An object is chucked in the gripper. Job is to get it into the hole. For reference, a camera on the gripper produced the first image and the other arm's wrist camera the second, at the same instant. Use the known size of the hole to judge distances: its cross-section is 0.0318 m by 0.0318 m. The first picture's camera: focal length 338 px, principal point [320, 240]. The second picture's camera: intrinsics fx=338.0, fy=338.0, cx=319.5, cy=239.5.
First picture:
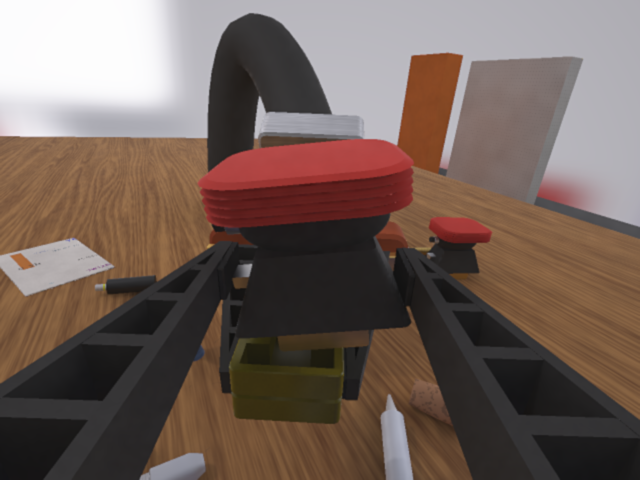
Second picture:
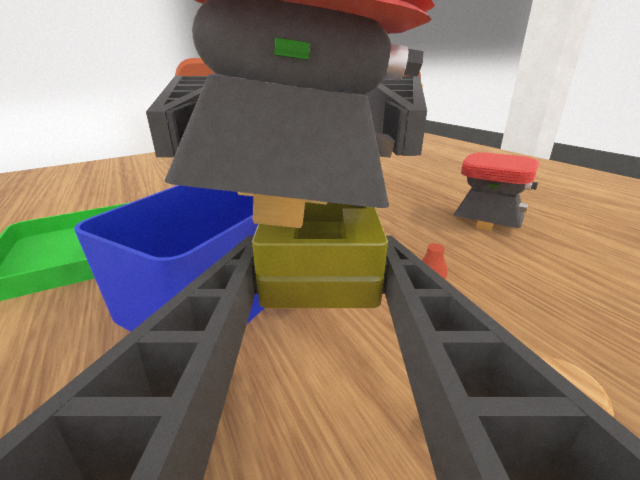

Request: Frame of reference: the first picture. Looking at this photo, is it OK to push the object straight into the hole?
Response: Not yet. Tilt the object's tail end 7° to the right, pivoting on its tip. Move the object 12 mm to the left and 2 mm toward the viewer. Then push it straight in.
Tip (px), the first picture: [324, 321]
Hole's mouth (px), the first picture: [292, 334]
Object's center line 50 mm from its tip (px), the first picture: [310, 195]
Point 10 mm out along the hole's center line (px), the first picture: [292, 312]
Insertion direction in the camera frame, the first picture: [-0.04, 0.92, 0.40]
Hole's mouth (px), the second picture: [320, 215]
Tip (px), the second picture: [281, 206]
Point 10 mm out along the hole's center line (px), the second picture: [320, 186]
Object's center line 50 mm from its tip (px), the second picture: [297, 16]
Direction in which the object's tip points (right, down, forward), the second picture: [-0.13, 0.89, 0.45]
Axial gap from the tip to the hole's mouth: 4 mm
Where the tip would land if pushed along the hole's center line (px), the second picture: [282, 219]
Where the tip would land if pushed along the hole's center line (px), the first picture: [324, 331]
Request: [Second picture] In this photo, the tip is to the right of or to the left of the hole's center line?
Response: Left
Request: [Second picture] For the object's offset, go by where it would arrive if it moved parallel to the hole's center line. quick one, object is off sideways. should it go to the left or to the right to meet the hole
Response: to the right
